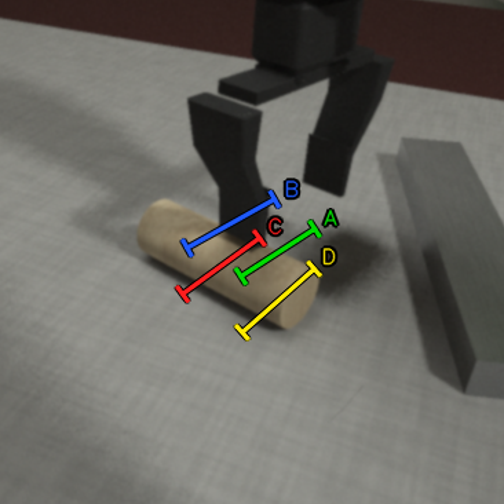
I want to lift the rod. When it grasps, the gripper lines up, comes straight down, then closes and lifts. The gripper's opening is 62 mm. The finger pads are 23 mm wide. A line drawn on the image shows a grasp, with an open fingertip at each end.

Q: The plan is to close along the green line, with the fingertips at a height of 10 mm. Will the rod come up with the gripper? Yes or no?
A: No
